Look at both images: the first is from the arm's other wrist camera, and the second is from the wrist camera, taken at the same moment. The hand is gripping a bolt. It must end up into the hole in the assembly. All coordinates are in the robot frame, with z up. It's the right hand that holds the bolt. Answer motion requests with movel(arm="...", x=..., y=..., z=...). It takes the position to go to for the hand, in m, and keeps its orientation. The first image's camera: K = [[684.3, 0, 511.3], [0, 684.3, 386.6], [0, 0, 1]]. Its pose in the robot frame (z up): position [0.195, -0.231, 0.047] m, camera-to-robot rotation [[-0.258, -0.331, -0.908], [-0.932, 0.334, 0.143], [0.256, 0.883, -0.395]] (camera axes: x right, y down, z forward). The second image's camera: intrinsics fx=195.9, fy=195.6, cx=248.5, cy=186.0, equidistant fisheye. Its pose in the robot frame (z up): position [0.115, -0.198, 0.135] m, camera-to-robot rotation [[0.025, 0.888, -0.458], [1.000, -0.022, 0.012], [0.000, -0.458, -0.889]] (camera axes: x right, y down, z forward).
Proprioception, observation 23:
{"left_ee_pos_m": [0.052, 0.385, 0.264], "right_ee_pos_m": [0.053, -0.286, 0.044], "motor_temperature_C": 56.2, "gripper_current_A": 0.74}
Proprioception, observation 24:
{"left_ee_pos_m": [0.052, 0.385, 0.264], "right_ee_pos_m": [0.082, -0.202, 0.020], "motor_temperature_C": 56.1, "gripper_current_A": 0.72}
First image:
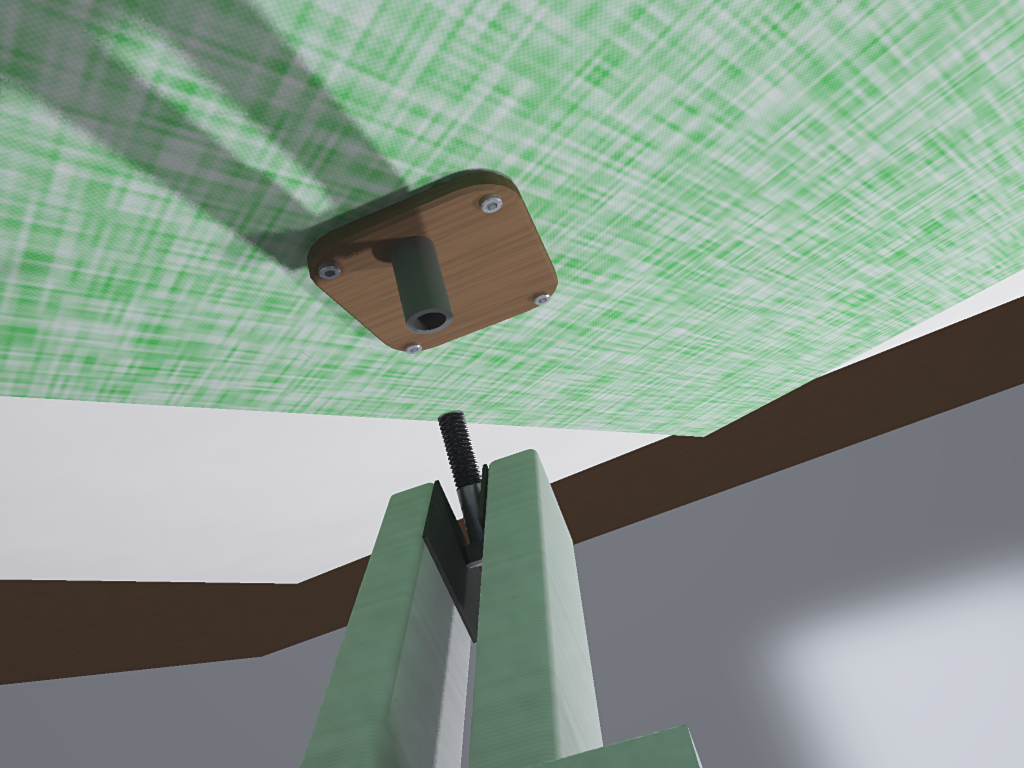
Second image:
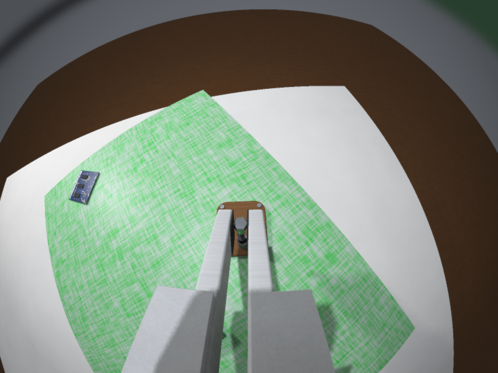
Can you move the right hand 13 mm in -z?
movel(arm="right", x=0.082, y=-0.202, z=0.007)

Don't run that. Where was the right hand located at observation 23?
[0.053, -0.286, 0.044]

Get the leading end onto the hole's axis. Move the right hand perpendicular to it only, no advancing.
movel(arm="right", x=0.079, y=-0.202, z=0.020)
